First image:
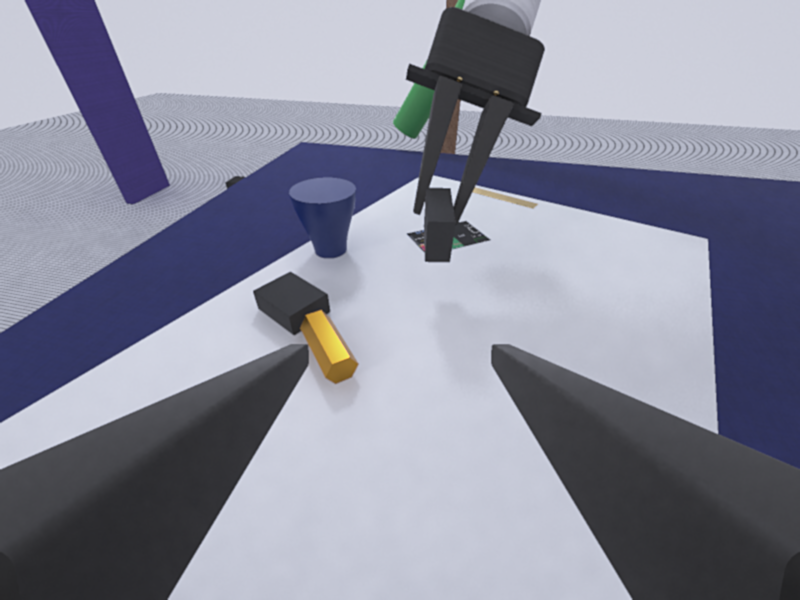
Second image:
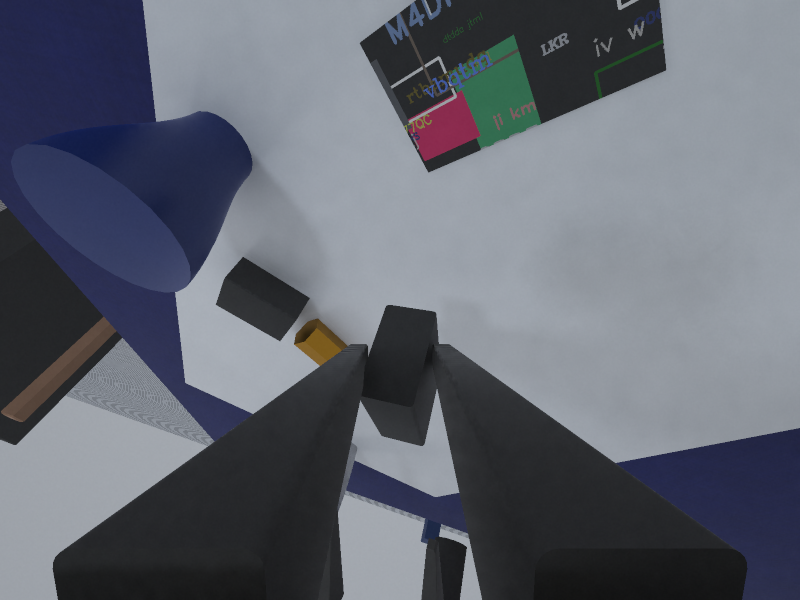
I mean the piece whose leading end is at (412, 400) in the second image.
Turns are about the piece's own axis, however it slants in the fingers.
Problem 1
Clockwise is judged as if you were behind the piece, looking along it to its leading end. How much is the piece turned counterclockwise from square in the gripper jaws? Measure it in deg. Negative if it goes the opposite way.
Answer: -15
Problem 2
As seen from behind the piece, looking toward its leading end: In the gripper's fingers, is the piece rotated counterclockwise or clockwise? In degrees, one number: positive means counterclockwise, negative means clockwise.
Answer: -15
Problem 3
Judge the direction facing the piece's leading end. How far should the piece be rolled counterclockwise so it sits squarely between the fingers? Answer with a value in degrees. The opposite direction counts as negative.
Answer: -15
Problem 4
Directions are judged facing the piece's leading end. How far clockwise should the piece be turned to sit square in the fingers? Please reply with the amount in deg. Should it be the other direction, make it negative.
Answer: +15
